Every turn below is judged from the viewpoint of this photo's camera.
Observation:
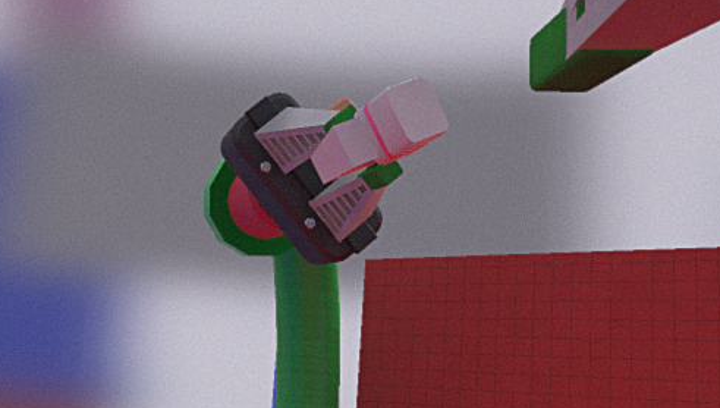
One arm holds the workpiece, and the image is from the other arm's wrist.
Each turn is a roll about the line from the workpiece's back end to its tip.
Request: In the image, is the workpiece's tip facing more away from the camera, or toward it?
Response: Toward
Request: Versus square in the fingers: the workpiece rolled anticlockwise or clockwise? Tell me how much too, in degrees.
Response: Clockwise, 16°
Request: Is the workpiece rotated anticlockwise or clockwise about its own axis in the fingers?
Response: Clockwise
